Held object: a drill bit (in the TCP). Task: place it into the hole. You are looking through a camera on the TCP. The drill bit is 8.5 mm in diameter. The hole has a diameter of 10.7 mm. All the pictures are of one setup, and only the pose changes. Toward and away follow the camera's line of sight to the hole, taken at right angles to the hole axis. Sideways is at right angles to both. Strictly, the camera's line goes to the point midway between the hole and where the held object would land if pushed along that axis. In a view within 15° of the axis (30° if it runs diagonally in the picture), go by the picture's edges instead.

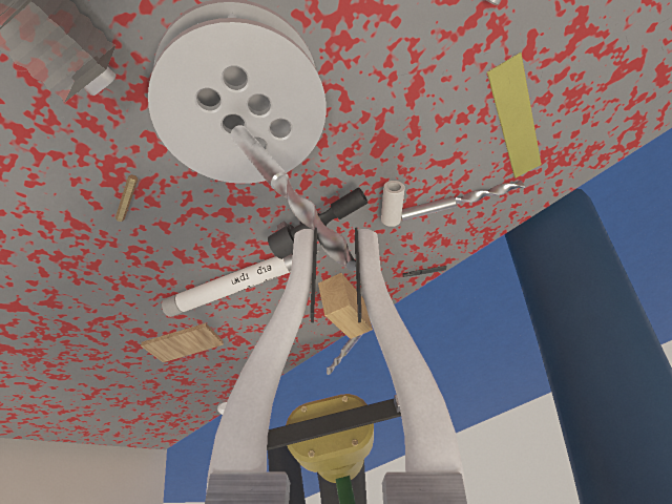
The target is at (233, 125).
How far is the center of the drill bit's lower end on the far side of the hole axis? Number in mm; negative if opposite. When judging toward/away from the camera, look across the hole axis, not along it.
-1

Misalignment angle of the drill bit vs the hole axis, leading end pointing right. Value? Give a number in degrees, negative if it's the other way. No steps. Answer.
-21

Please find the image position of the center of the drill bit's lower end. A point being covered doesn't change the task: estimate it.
(238, 133)

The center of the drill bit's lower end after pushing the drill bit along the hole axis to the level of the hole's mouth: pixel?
(237, 122)

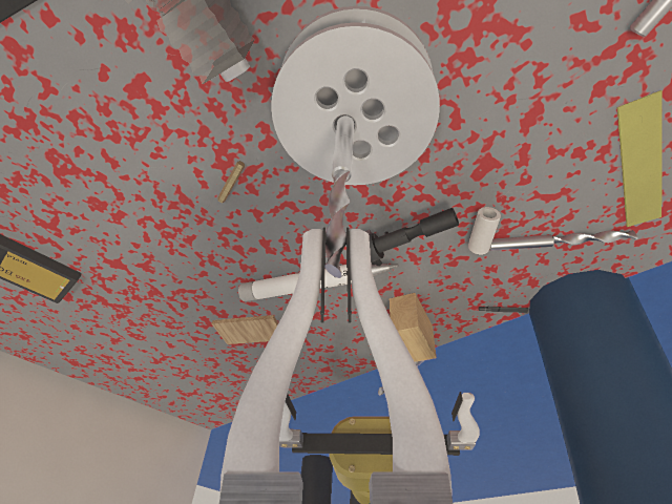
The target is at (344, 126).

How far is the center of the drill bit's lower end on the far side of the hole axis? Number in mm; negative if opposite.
-2

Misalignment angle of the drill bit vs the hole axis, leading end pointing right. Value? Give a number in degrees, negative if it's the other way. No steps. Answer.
0

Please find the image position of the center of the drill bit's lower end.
(345, 123)

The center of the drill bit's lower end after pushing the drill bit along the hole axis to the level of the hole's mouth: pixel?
(345, 121)

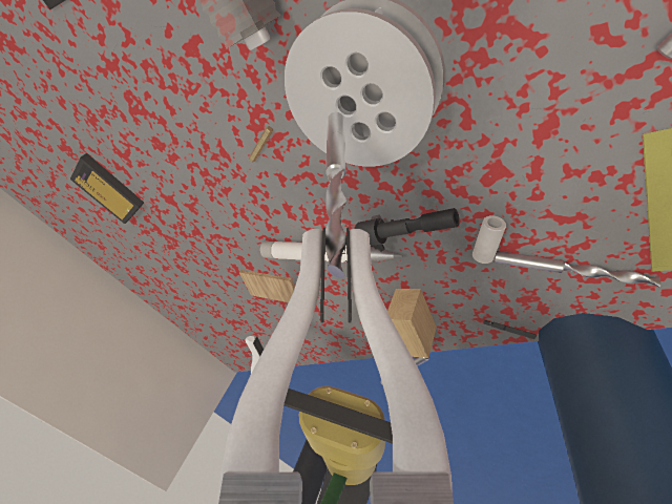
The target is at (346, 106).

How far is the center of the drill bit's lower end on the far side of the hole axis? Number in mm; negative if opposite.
-5

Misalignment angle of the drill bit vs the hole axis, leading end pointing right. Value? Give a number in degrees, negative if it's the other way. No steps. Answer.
-19

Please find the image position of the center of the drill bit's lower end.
(335, 119)

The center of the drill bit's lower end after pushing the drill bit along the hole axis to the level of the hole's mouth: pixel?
(351, 98)

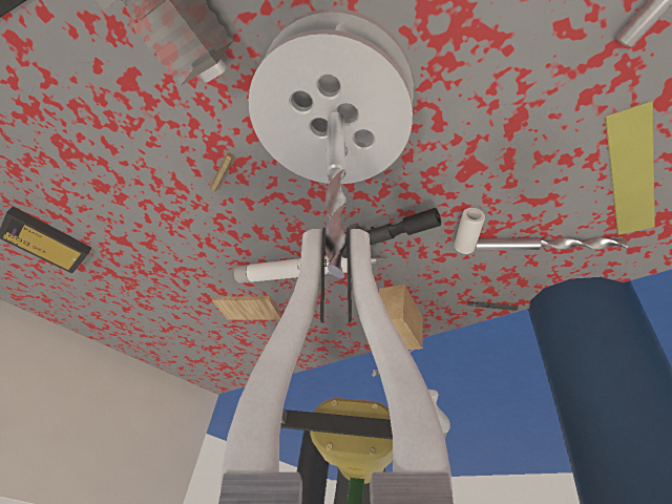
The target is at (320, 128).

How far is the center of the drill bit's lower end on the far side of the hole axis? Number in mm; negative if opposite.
-9

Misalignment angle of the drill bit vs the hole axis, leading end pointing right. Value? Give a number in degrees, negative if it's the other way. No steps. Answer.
-7

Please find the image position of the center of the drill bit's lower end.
(335, 119)

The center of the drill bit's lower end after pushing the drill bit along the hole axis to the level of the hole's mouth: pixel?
(336, 116)

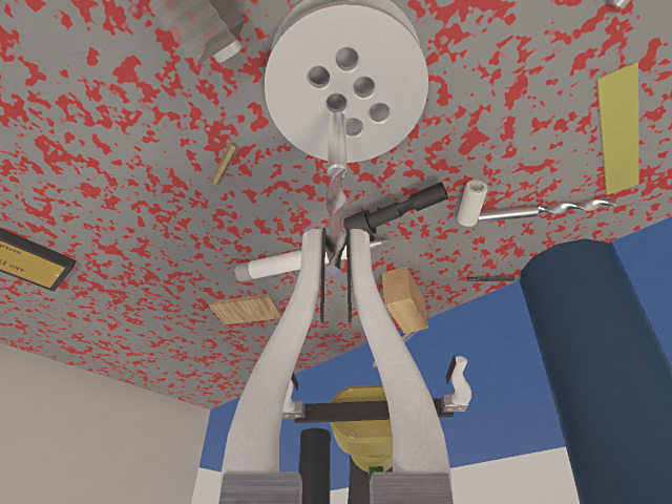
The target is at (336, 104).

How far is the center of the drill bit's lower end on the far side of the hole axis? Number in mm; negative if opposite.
0

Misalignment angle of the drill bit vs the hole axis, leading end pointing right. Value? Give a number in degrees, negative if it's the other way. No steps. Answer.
0

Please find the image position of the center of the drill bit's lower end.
(337, 118)

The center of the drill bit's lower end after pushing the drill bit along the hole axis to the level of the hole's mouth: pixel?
(337, 104)

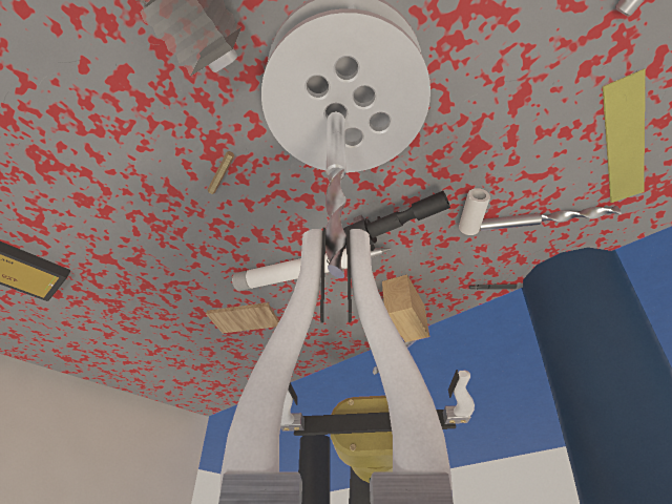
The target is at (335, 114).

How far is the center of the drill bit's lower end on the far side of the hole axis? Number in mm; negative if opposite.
0

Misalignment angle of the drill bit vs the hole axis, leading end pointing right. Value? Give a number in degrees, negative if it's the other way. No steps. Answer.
0

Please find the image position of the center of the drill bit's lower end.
(335, 119)

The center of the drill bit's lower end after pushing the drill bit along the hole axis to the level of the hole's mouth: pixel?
(335, 114)

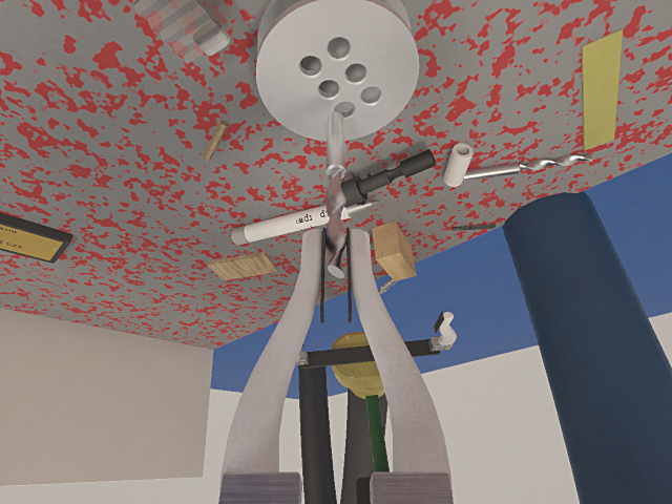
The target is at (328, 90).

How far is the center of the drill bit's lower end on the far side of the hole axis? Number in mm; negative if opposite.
0

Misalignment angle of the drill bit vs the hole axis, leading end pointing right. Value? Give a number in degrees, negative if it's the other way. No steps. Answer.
3

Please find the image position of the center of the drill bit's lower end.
(335, 119)

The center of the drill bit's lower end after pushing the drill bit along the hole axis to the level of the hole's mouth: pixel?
(333, 90)

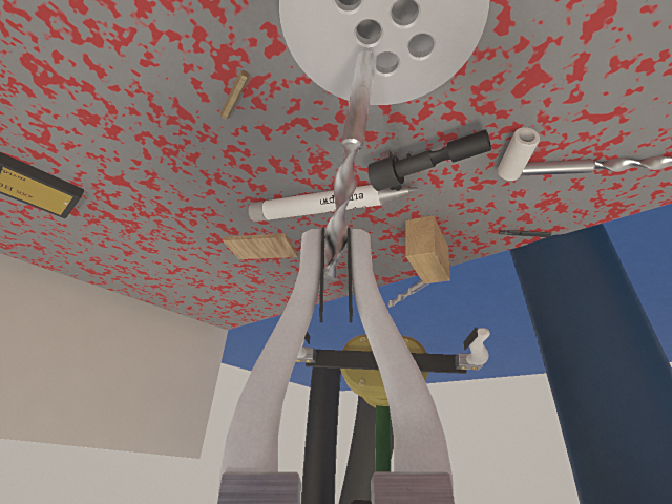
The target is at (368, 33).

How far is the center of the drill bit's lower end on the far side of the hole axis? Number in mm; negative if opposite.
6

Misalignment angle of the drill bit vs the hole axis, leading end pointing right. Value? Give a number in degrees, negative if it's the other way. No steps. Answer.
5

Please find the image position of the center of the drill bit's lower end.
(367, 57)

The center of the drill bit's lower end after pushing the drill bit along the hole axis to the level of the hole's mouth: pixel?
(367, 47)
